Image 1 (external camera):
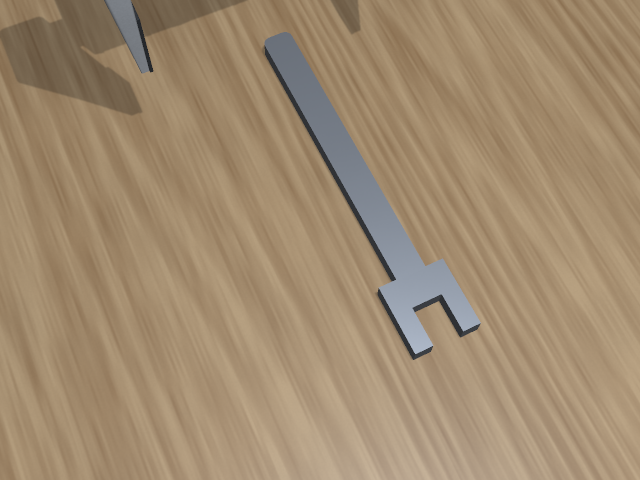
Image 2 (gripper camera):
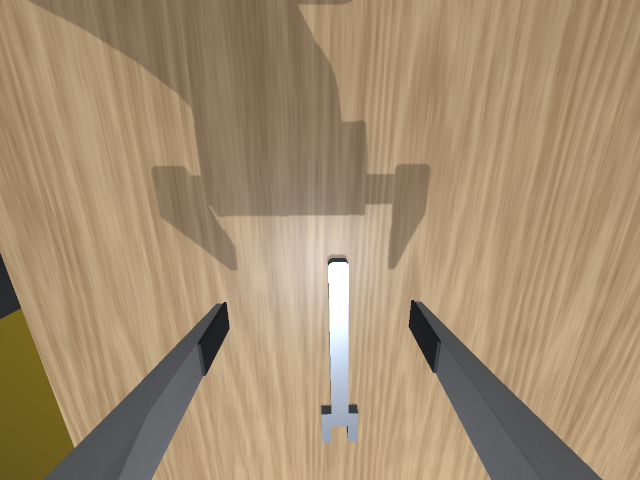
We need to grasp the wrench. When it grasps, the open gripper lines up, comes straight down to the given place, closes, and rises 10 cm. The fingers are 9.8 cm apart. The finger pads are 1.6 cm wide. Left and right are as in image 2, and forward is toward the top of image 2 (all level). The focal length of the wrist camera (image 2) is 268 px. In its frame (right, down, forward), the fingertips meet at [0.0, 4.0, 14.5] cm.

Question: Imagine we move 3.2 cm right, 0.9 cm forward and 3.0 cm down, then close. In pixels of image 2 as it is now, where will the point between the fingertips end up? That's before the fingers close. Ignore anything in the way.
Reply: [368, 275]

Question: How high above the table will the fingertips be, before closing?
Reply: 1.5 cm

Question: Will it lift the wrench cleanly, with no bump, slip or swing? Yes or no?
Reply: No
